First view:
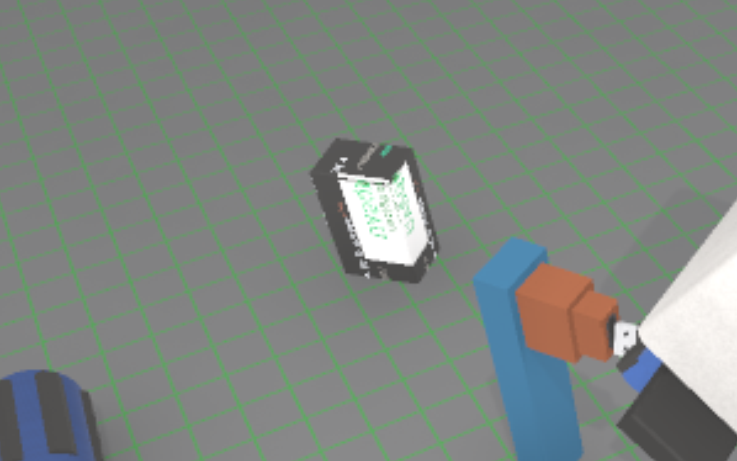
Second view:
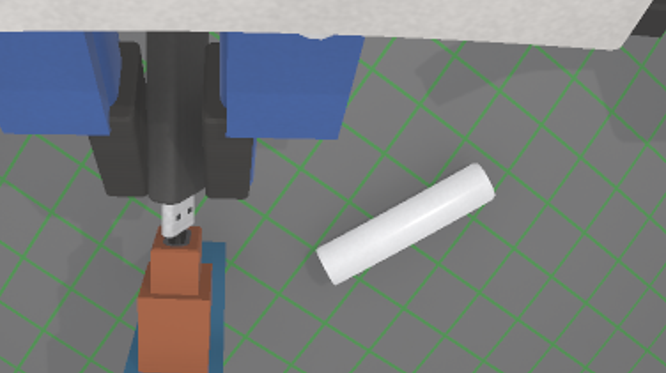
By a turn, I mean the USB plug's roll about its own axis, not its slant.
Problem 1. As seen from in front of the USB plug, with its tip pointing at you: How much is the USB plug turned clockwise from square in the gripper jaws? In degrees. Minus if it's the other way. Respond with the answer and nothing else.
-29
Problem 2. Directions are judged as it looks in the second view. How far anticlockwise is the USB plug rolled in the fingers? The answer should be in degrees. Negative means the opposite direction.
-29
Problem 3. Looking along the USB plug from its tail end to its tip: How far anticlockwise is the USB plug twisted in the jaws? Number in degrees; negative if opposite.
-29
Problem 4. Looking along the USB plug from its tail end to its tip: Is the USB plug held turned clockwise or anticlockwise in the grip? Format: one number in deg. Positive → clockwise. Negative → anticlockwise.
29
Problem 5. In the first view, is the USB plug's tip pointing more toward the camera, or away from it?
away
